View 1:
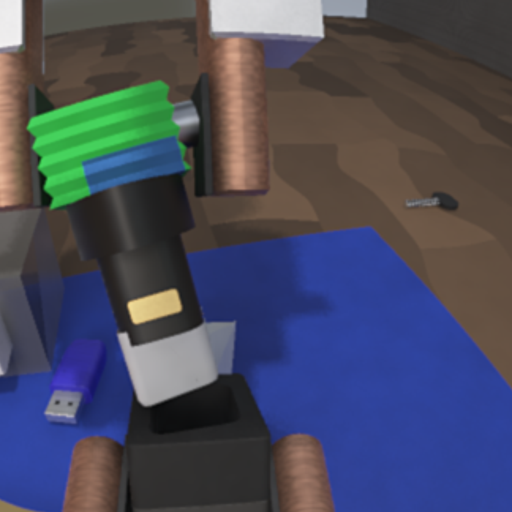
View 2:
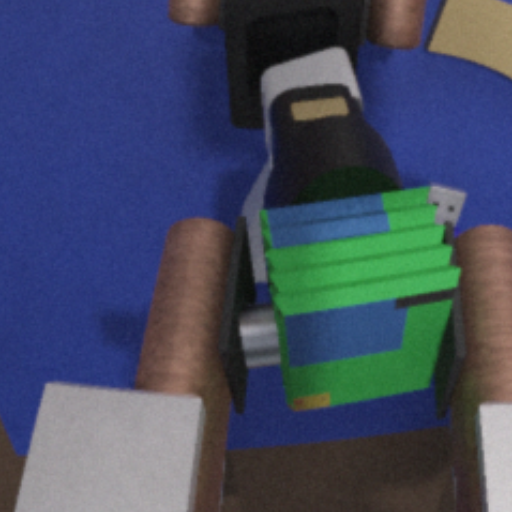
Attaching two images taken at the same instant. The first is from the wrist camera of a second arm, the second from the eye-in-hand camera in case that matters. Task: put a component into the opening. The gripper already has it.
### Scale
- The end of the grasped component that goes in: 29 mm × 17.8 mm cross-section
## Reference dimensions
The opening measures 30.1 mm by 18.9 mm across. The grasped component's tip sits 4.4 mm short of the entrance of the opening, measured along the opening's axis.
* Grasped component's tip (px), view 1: (177, 376)
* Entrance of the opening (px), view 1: (193, 403)
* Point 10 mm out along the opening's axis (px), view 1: (191, 360)
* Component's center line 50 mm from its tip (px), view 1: (115, 161)
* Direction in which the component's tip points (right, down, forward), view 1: [0.26, 0.91, 0.31]
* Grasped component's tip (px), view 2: (304, 102)
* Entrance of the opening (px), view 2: (291, 65)
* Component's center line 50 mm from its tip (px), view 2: (352, 300)
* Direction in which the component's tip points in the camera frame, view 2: [-0.21, -0.69, 0.69]
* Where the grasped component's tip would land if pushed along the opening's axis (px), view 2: (305, 89)
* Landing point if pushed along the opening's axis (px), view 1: (178, 394)

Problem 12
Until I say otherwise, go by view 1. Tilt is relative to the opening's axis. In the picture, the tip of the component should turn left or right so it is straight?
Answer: left

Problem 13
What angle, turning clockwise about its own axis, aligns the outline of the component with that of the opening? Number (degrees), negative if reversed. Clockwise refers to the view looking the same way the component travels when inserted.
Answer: 2

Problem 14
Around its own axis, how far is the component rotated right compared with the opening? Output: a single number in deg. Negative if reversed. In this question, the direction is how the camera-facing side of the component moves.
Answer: 2

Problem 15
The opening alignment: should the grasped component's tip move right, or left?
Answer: Right

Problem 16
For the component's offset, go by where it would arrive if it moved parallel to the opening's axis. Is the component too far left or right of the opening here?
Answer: left

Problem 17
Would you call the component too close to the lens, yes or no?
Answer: No

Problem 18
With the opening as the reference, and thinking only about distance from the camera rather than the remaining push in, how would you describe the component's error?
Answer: Further from the camera than the target
